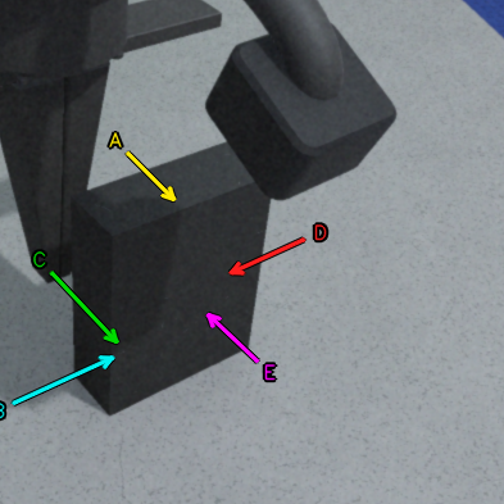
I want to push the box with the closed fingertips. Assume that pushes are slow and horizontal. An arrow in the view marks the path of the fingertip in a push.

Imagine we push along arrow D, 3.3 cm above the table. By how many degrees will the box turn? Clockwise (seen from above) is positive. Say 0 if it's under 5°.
0

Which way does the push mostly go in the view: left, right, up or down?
left

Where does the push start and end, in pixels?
From [303, 239] to [231, 272]
